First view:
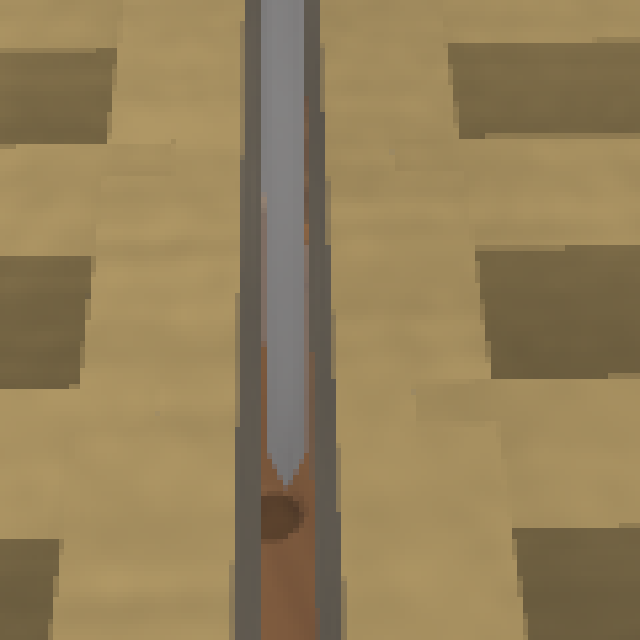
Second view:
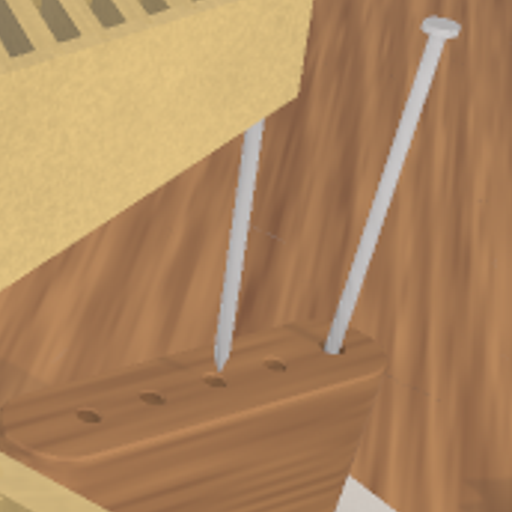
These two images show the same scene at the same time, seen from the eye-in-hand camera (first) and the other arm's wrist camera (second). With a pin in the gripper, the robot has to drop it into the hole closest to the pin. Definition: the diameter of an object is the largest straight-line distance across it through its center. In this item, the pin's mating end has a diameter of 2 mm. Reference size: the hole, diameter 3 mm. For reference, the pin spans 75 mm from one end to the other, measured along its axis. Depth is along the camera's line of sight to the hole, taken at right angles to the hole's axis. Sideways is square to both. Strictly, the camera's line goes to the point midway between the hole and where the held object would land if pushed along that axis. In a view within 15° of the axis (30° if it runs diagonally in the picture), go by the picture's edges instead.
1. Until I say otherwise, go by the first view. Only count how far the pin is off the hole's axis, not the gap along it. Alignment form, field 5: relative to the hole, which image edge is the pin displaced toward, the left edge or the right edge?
Right edge
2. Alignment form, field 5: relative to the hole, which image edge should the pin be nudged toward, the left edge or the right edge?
Left edge
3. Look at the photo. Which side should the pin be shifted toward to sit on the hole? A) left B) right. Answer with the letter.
A
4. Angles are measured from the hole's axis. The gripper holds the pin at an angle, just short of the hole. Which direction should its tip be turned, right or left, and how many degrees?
Right, 2.9 degrees
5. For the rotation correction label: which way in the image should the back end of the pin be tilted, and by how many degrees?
Left, 2.9°
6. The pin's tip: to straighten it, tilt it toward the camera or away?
Toward, by 9.4°.
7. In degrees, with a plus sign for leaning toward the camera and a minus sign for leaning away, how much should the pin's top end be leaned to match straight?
-9.4°
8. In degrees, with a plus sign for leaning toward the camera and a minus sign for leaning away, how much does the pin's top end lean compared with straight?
+9.4°
